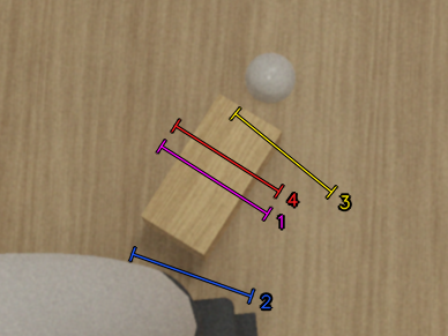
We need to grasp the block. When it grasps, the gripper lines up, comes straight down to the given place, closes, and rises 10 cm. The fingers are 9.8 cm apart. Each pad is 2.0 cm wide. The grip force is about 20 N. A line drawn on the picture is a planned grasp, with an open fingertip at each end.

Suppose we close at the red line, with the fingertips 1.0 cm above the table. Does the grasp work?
Yes
